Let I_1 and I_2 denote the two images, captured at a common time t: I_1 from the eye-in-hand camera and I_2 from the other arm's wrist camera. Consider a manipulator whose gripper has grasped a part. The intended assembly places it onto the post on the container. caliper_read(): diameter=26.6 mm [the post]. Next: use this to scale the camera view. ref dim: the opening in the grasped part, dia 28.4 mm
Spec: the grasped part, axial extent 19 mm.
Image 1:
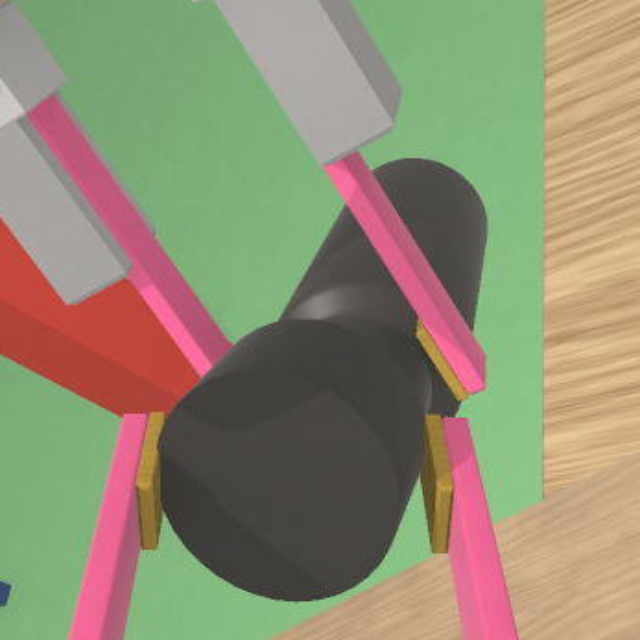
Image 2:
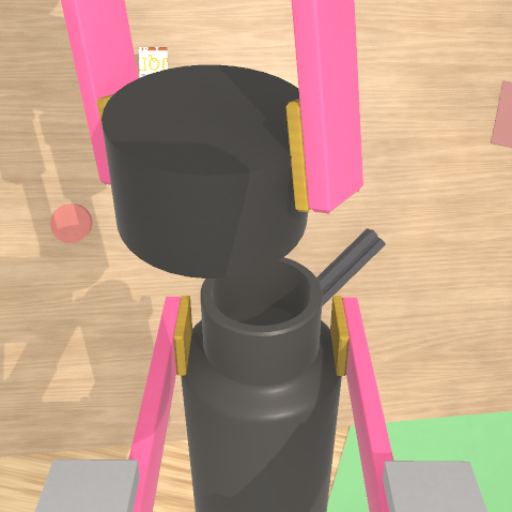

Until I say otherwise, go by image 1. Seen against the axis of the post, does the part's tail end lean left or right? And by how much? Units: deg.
left, 5°
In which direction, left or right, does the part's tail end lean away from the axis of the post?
left
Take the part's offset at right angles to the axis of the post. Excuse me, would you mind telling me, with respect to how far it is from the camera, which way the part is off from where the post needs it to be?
Too near the camera
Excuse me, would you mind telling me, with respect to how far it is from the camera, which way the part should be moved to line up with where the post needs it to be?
Farther from the camera
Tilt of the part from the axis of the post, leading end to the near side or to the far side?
far side
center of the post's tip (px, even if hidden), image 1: [346, 423]
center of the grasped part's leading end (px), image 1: [314, 424]
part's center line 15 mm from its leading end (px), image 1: [283, 473]
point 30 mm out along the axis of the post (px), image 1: [311, 521]
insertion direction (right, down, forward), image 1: [0.23, -0.35, 0.91]
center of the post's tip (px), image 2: [261, 290]
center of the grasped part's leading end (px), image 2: [212, 212]
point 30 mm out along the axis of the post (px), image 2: [261, 169]
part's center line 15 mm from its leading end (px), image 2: [211, 137]
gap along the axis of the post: 2.92 cm
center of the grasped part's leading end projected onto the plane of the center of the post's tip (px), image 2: [219, 334]
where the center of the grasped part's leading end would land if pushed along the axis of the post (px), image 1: [348, 341]
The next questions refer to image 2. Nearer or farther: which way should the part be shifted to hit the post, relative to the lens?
Farther
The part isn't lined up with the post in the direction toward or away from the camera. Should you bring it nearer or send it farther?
Farther
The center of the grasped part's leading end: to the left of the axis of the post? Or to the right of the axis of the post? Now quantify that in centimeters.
left, 0.90 cm
